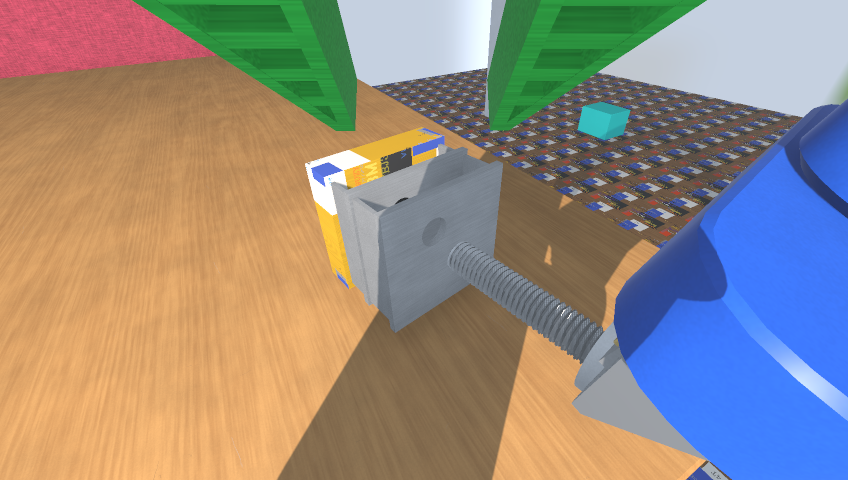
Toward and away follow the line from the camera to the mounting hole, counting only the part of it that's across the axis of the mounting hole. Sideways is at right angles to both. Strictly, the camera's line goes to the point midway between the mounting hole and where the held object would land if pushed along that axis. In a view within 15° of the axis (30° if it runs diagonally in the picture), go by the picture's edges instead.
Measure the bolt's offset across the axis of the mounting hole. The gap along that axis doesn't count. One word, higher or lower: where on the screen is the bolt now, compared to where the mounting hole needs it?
lower
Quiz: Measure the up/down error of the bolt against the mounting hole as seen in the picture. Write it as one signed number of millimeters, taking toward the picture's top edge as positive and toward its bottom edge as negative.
-3.4 mm
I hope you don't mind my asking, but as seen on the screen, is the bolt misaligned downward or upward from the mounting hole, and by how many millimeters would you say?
Downward, 3.4 mm
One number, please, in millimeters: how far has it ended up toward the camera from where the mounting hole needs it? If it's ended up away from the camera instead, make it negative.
+2.6 mm
